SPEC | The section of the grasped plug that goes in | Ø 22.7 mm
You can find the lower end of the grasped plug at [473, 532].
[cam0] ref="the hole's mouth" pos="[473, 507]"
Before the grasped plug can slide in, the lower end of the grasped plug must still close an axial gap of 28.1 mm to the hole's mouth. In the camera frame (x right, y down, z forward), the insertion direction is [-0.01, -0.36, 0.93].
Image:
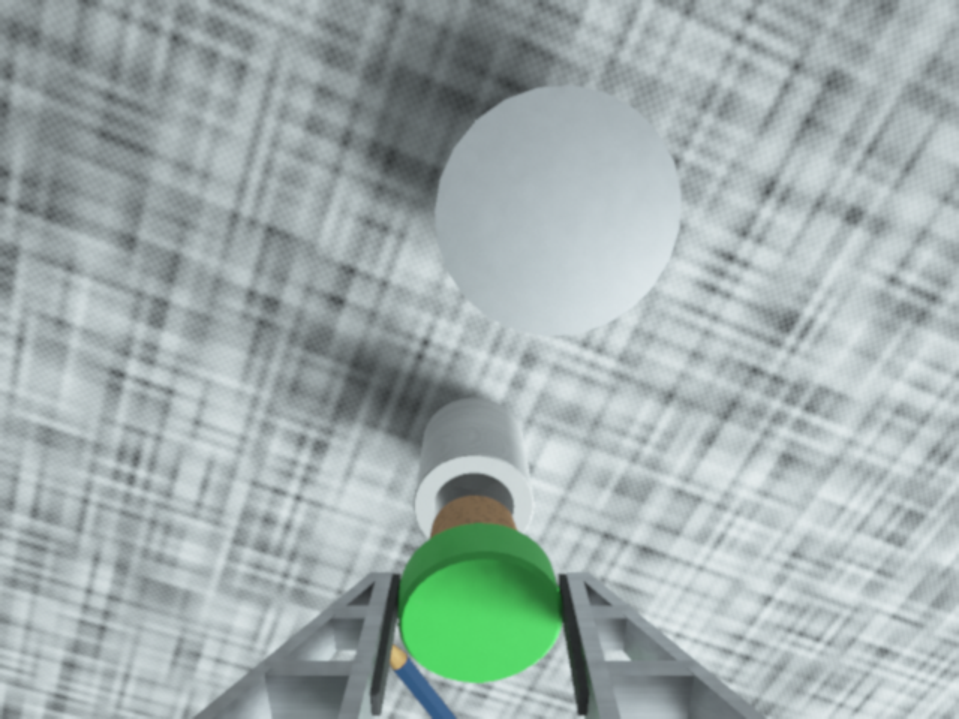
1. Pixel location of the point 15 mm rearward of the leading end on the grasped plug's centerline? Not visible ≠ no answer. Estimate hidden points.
[477, 575]
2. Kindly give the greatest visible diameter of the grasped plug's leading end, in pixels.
85
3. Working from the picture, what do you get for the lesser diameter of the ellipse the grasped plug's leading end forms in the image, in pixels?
71
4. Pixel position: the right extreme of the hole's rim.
[514, 507]
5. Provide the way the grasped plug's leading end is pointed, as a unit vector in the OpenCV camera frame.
[-0.06, -0.35, 0.94]
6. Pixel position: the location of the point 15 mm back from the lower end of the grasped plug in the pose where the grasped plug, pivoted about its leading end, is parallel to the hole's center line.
[473, 576]
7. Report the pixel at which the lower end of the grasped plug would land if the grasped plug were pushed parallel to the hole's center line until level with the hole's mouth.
[473, 469]
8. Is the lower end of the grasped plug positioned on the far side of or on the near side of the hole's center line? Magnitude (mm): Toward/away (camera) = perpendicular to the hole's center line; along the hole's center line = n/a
13 mm to the near side
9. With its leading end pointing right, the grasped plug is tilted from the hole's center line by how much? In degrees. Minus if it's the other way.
-3
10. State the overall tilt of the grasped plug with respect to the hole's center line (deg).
3
